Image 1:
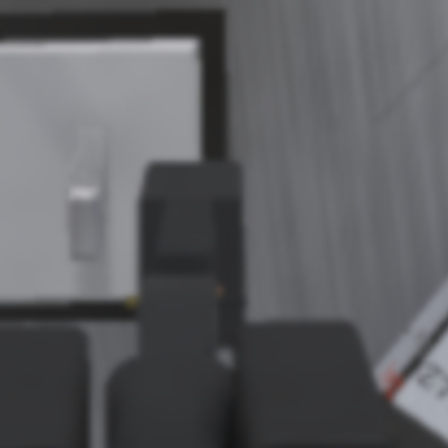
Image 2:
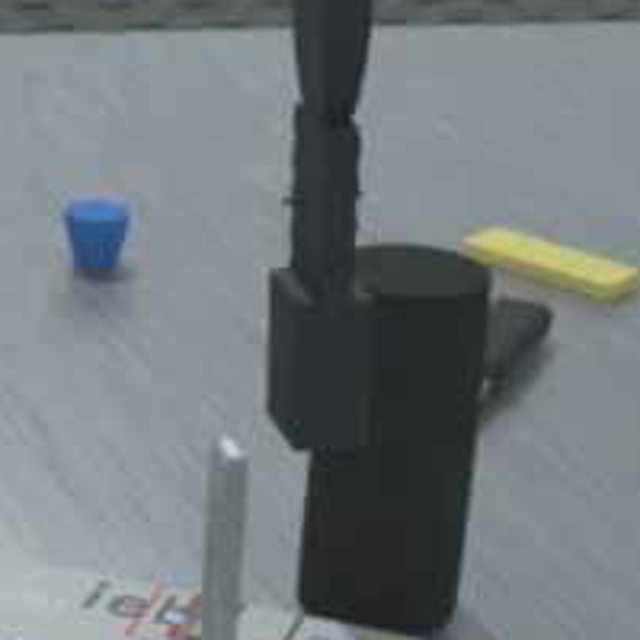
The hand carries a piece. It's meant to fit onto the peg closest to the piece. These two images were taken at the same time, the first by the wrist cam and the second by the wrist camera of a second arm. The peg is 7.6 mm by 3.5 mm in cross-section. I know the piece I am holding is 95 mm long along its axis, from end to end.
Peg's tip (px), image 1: (84, 226)
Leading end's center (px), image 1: (195, 229)
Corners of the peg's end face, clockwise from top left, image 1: (70, 194), (97, 193), (98, 259), (71, 260)
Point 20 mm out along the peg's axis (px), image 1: (77, 272)
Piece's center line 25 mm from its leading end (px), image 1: (189, 284)
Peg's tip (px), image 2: (230, 448)
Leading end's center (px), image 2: (315, 429)
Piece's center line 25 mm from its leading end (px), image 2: (322, 249)
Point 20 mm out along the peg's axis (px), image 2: (240, 305)
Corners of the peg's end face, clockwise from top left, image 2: (213, 438), (234, 437), (247, 458), (226, 459)
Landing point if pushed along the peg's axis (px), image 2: (313, 444)
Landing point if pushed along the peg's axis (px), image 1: (195, 224)
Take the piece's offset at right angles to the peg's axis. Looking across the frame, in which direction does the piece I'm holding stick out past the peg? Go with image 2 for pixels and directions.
To the right.
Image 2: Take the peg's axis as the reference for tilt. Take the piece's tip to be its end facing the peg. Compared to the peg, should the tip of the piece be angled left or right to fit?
Left.
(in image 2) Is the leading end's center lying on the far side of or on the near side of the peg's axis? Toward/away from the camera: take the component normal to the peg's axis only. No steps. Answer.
Far side
